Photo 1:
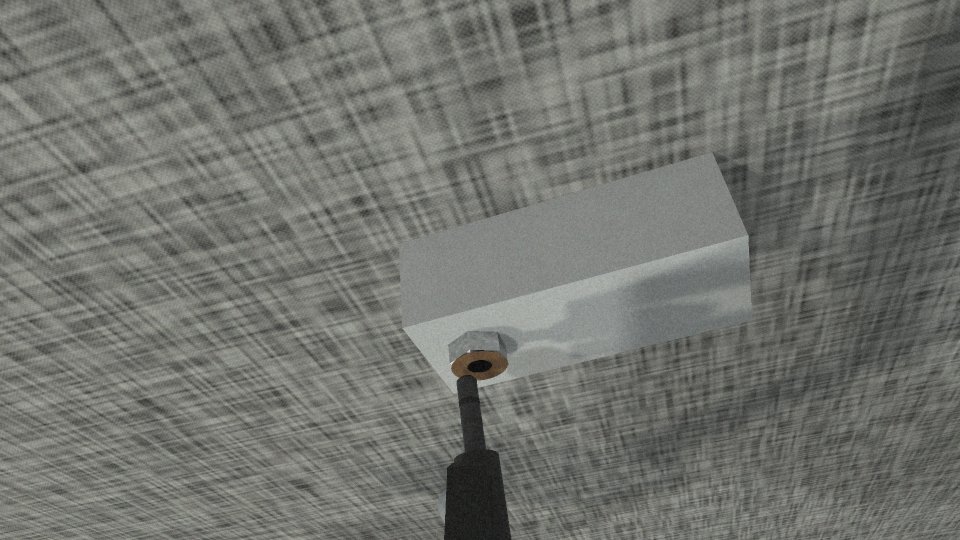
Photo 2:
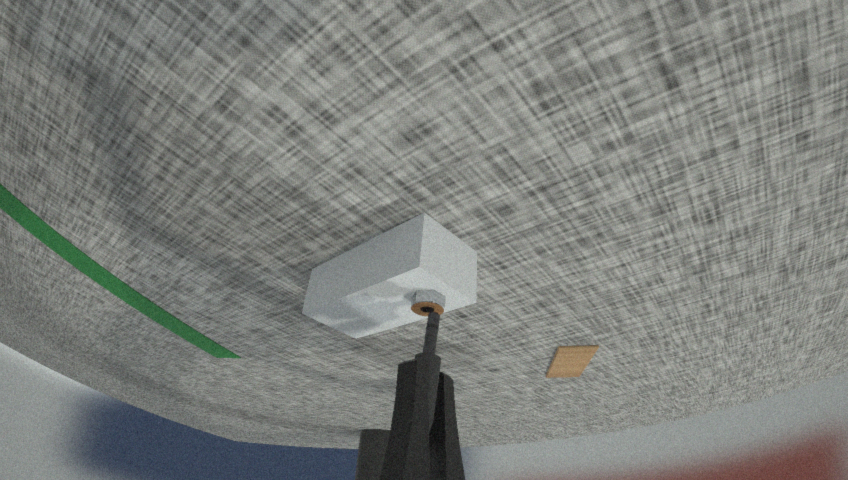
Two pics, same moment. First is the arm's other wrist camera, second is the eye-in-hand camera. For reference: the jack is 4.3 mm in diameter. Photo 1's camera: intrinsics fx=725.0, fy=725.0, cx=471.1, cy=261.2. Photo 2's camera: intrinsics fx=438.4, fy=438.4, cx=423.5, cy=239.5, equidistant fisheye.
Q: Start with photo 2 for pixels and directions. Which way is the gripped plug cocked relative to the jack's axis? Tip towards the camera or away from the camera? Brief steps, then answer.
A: If it were straight, the gripped plug would be seen about 65° from end-on
It's seen about 62° from end-on
Its tail end leans 65 - 62 = 3° towards the camera, so its tip points away from the camera
Final answer: away

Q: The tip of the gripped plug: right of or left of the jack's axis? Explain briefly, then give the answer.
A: Tip at [434, 313], jack at [427, 309]
Gap along the axis ≈ 1.9 mm
Pushed straight in, it lands at [434, 308]
Its miss has a component of 7.2 px right
Scale that way ≈ 3.41 px/mm
Offset = 7.2 / 3.41 = 2.1 mm
Final answer: right

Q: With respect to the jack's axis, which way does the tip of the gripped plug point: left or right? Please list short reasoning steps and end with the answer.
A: Tip at [434, 313]
10 mm back along its center line: [429, 344]
If it were straight, that would be at [431, 345]
The difference has a component of 2.1 px left
At about 3.58 px/mm, that's 2.1 / 3.58 = 0.6 mm
Its tail end leans asin(0.6 / 10) = 3° that way, so its tip points right
Final answer: right

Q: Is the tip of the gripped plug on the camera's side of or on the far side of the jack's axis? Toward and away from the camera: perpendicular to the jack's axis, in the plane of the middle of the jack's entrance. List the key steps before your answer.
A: Photo 2: tip at [434, 313], jack at [427, 309]
Photo 1: tip at [466, 378], jack at [479, 366]
Let g be the gap along the axis, d the offset away from photo 2's camera, and s the offset to the right in photo 2
s ≈ 2.1 mm
In photo 2 it looks 1.1 mm out along the axis: 0.9 g + 0.43 d = 1.1
In photo 1 it looks 1.7 mm out along the axis: 0.87 g - 0.44 d - 0.24 s = 1.7
Solving: g = 1.9 mm, d = -1.3 mm
Final answer: camera's side
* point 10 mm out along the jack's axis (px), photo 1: [485, 419]
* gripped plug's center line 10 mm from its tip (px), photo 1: [473, 433]
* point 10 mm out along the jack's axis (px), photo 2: [424, 340]
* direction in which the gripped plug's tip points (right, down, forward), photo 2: [0.13, -0.78, 0.61]
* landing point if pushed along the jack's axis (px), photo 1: [465, 368]

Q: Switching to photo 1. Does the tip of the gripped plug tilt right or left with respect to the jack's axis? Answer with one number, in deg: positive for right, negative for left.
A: -1
